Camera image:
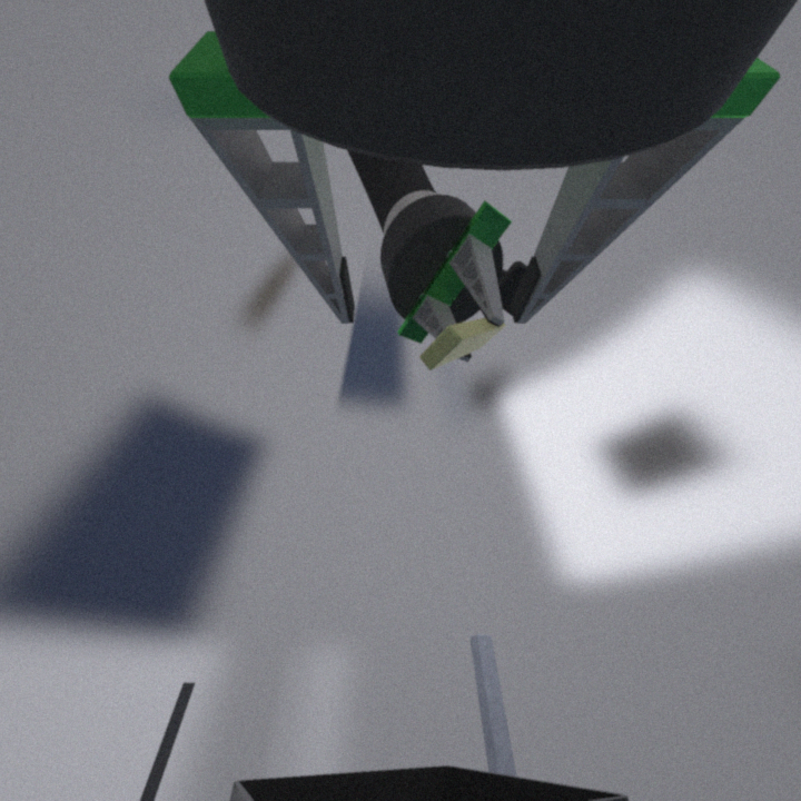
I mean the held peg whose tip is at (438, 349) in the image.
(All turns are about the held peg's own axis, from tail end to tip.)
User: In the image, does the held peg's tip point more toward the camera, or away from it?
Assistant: toward
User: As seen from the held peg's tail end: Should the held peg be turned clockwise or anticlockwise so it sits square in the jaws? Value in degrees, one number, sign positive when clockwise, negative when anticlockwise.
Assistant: +6
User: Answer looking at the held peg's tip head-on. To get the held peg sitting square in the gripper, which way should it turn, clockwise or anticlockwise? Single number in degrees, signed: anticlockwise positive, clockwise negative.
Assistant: +6
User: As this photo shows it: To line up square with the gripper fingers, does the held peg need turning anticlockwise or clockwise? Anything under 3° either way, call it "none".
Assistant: anticlockwise
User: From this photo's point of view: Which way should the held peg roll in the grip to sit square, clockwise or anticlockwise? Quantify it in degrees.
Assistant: 6° anticlockwise
